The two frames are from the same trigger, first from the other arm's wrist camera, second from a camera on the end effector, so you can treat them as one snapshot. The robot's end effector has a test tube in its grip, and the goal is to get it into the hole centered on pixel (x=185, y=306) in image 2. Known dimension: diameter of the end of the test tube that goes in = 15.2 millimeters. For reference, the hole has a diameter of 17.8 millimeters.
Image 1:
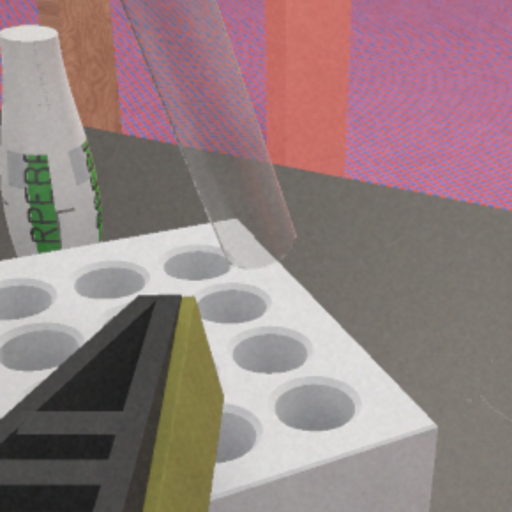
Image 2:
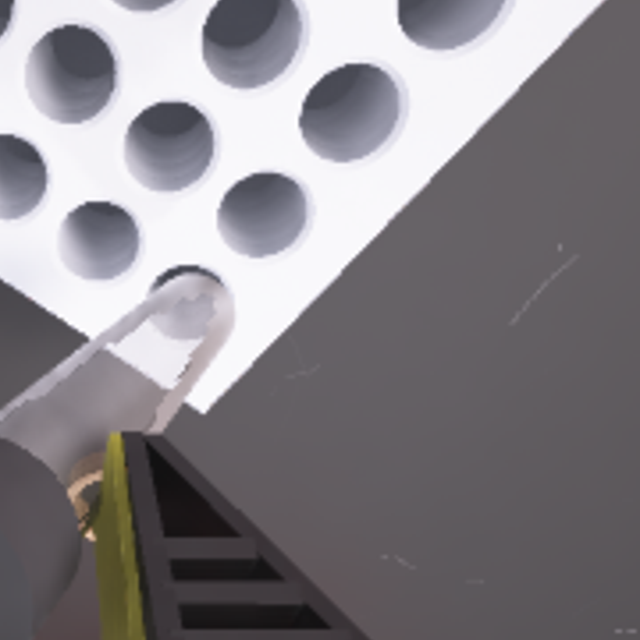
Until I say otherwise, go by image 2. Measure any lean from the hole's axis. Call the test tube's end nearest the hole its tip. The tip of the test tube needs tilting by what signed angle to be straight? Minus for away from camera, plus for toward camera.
+13°

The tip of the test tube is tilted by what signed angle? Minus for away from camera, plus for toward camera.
-13°

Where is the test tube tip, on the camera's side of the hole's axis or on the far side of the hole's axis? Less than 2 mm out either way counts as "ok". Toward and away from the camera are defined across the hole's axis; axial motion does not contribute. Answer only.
camera's side

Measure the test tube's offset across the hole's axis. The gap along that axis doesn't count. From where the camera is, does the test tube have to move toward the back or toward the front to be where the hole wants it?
back

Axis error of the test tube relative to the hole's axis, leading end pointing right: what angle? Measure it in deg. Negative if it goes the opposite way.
12

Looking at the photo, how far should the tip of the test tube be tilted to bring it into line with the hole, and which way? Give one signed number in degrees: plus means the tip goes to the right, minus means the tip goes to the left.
-12°
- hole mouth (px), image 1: (315, 402)
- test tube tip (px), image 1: (261, 249)
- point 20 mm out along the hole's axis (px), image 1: (316, 325)
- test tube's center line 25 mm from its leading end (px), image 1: (221, 141)
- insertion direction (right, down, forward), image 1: [-0.08, 0.83, 0.55]
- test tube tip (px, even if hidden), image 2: (193, 316)
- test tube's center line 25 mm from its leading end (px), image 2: (159, 350)
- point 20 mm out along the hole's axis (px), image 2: (186, 347)
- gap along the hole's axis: 34.3 mm
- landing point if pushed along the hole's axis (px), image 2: (191, 247)
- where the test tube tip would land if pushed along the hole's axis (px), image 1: (263, 385)

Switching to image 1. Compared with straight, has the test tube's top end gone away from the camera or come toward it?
Toward

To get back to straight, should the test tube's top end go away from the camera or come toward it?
Away
